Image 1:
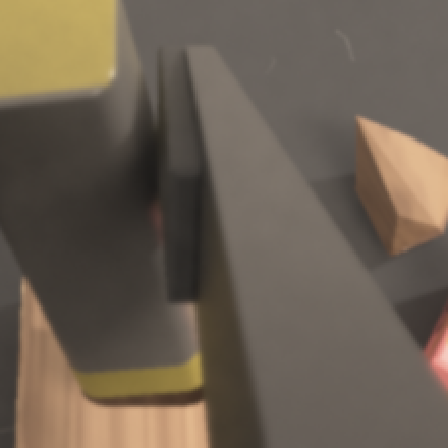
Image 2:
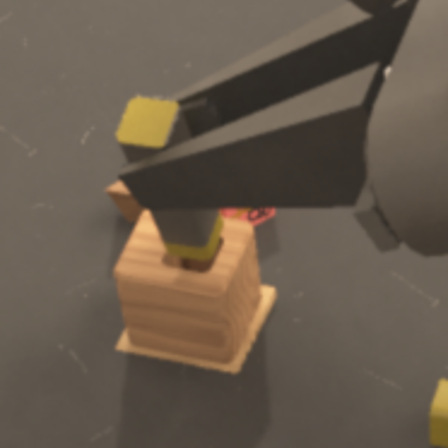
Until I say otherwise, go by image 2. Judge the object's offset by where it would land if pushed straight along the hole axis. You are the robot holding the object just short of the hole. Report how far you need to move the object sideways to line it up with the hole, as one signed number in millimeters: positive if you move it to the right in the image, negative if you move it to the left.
-1 mm
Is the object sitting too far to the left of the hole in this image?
No
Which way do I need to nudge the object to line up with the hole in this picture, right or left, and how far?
Left, 1 mm
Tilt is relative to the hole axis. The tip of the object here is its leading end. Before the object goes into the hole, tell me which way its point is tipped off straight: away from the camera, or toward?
Away
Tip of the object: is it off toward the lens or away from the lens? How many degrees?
Away from the lens, 9°
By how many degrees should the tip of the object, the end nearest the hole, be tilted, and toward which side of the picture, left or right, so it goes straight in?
8° to the left
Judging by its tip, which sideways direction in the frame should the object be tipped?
Left
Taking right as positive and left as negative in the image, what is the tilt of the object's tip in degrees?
8°
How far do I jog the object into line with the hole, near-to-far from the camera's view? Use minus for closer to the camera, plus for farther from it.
+1 mm
